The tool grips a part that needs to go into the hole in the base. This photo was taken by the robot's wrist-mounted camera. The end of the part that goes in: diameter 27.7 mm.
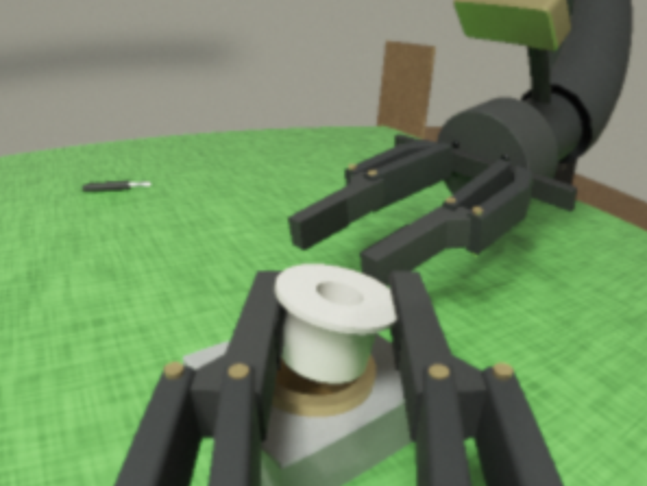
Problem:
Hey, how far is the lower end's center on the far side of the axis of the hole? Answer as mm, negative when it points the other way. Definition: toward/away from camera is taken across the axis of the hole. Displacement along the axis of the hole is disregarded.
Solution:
-1.2

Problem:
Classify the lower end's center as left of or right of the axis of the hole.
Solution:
Right

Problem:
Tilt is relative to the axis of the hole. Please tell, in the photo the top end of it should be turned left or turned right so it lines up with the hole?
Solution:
left

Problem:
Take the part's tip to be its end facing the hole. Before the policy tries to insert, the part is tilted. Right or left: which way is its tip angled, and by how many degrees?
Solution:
Left, 8 degrees

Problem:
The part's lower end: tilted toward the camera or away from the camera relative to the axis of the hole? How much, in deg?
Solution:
3° toward

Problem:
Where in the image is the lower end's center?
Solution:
[323, 354]

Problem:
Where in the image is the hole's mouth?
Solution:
[313, 364]

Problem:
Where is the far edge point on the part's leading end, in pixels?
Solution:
[324, 332]

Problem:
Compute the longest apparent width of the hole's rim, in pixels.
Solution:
95

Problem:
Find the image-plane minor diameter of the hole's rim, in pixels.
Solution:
58

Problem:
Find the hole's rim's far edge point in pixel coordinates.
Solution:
[316, 337]

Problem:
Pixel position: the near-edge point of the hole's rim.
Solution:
[310, 395]

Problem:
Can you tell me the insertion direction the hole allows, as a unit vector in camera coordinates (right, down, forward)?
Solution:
[-0.09, 0.89, 0.45]

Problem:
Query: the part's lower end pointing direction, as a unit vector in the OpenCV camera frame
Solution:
[-0.23, 0.89, 0.39]

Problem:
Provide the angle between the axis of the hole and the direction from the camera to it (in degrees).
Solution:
52

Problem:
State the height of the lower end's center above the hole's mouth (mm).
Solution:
5.0

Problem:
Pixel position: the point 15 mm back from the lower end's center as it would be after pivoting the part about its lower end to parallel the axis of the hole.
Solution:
[326, 314]

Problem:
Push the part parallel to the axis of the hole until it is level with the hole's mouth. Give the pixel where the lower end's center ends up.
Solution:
[322, 367]

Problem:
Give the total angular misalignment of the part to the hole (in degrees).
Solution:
9
